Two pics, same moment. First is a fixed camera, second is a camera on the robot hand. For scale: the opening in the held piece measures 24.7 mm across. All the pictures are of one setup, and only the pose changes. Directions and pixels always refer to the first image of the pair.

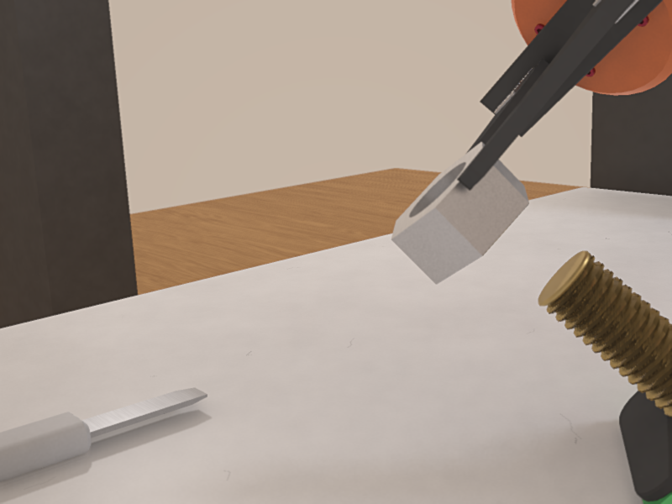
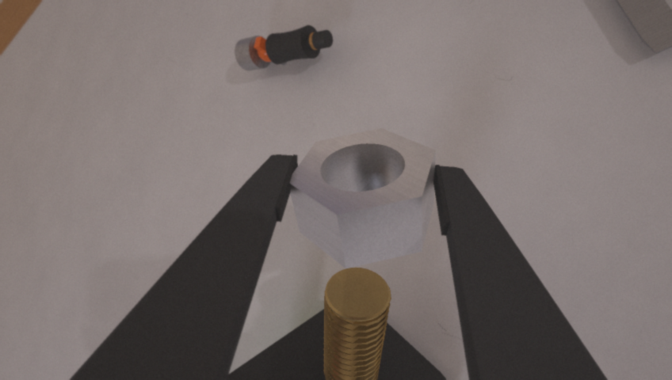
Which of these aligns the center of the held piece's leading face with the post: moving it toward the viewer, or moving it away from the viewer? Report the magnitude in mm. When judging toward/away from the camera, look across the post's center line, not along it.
away, 2.7 mm

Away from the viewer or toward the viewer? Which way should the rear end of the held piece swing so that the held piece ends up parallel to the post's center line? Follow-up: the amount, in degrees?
away, 7°

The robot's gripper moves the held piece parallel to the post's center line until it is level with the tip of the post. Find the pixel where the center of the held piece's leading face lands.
(548, 292)

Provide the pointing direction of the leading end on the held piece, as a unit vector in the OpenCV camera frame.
[0.71, 0.70, 0.12]

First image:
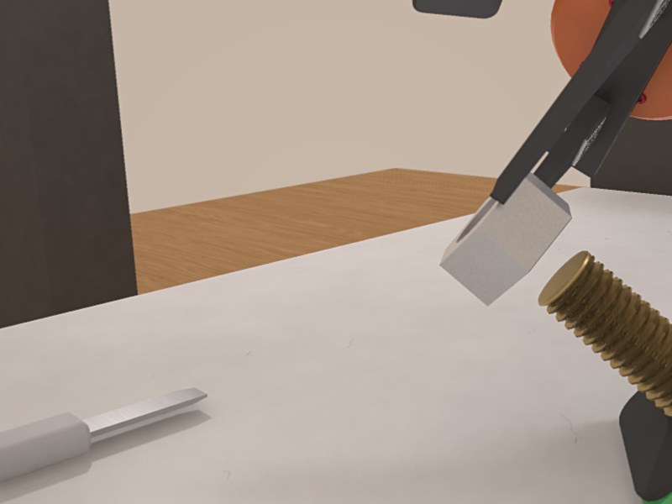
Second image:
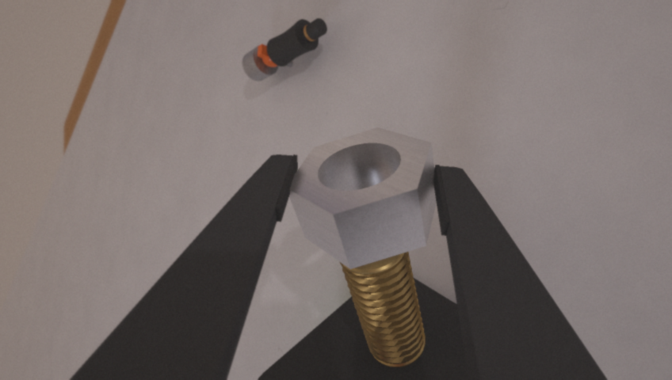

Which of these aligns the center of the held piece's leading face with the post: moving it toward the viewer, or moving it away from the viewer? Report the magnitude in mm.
toward, 2.0 mm

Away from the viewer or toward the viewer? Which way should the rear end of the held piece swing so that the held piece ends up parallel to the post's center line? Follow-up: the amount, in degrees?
0°

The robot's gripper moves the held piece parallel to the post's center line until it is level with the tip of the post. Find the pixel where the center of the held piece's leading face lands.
(557, 278)

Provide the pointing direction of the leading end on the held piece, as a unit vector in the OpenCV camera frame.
[0.76, 0.65, -0.01]

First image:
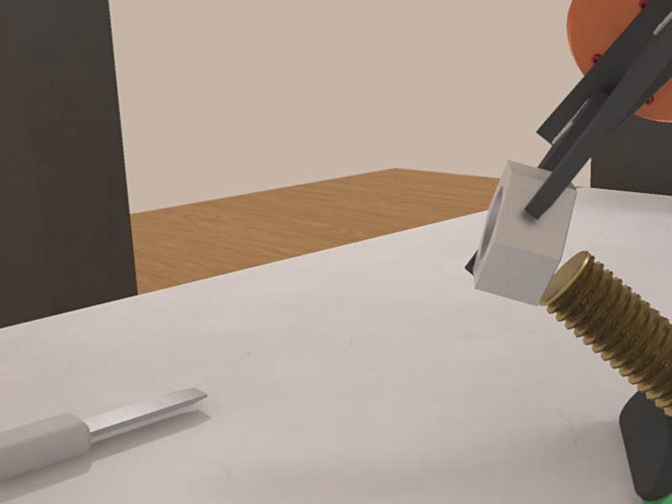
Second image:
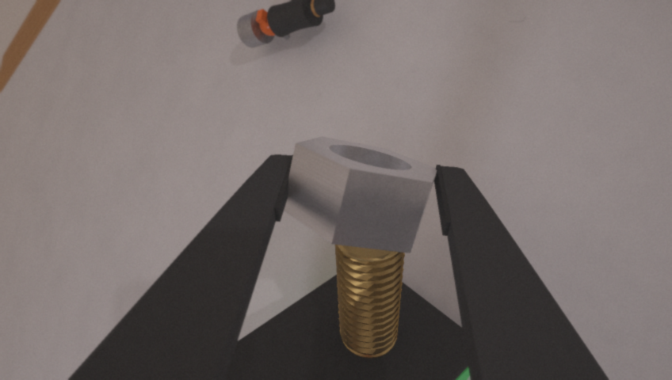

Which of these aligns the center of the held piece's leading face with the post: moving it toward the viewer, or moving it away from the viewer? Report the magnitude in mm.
away, 1.1 mm

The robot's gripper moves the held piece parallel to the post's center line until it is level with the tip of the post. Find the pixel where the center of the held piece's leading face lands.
(576, 260)

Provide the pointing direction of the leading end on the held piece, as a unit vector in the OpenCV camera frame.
[0.96, 0.27, -0.06]

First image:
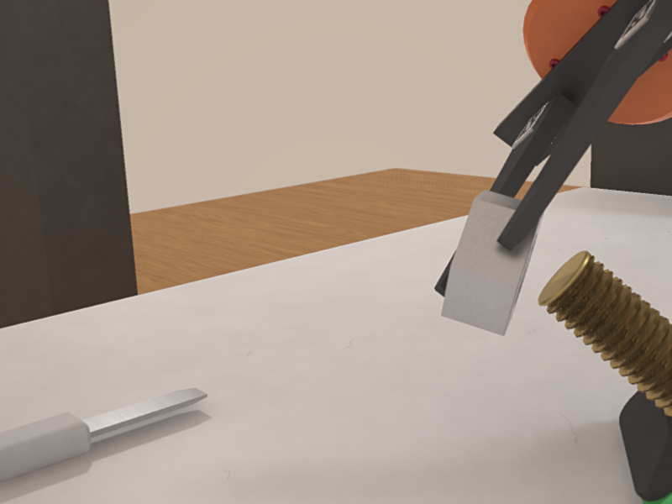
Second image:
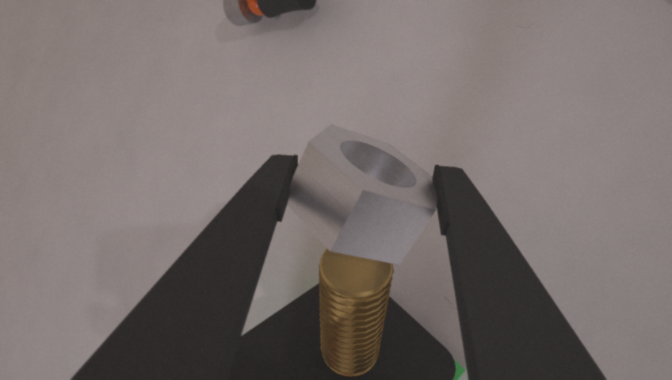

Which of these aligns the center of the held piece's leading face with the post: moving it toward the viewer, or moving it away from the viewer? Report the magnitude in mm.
away, 7.8 mm

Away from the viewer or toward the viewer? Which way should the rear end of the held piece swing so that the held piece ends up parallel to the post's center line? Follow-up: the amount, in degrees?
toward, 11°

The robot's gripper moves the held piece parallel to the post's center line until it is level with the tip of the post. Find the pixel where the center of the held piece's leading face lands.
(552, 293)

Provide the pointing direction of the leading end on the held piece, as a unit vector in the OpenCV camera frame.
[0.93, 0.29, -0.24]

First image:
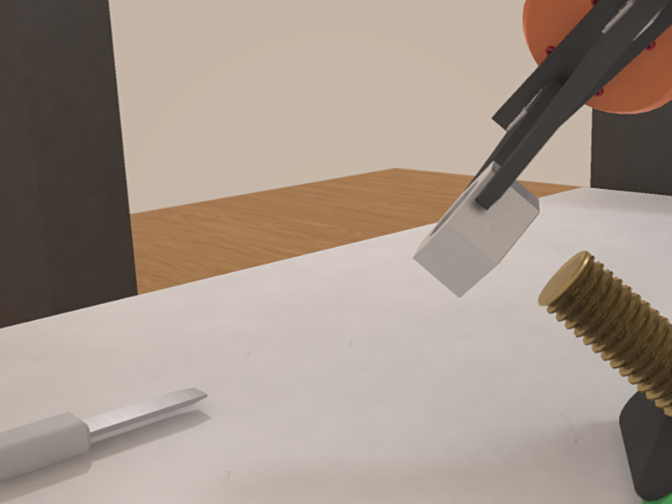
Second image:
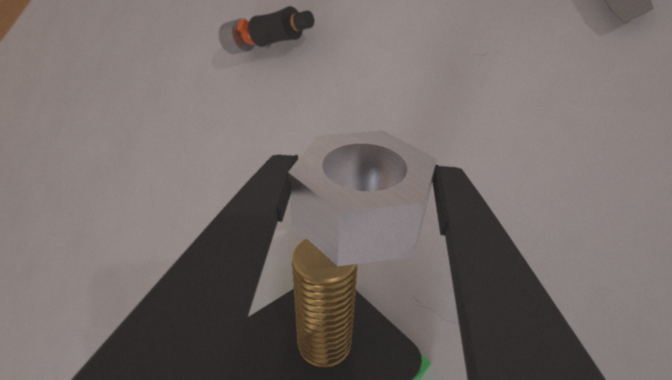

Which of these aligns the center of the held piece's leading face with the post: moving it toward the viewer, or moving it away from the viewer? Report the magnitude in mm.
toward, 9.9 mm

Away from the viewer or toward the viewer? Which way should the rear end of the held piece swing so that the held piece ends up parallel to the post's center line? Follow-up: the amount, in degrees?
0°

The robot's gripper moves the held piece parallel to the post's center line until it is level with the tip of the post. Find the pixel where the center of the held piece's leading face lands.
(544, 286)

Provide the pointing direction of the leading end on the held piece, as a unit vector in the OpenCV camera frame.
[0.76, 0.65, -0.01]

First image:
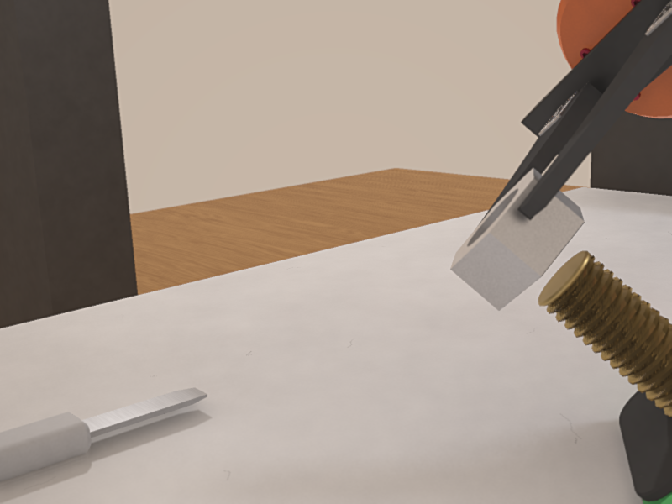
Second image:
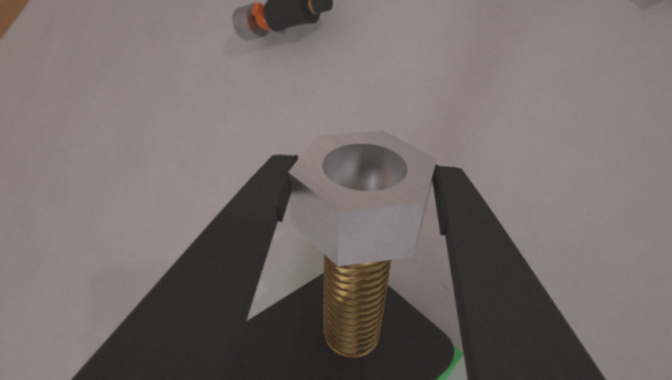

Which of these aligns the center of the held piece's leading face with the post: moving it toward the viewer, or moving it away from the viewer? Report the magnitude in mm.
0.0 mm

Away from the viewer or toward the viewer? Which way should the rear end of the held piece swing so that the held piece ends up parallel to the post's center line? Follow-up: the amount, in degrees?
0°

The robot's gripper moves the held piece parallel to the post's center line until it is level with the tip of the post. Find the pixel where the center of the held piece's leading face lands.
(561, 276)

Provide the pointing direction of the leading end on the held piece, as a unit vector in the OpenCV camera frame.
[0.76, 0.65, -0.01]
